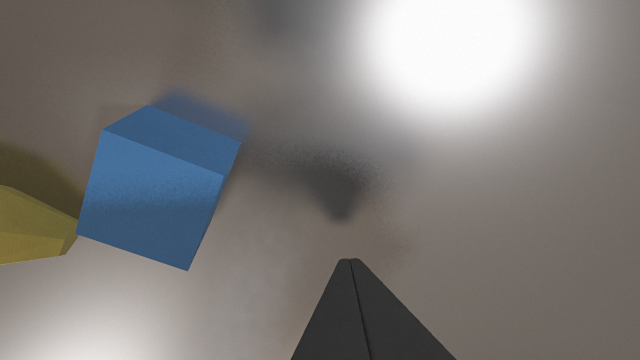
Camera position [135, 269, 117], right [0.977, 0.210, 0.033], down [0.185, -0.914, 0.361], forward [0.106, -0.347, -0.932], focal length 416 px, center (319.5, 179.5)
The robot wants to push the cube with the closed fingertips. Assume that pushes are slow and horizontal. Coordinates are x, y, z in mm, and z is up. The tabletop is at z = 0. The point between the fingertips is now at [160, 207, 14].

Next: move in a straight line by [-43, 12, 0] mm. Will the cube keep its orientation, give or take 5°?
Yes.
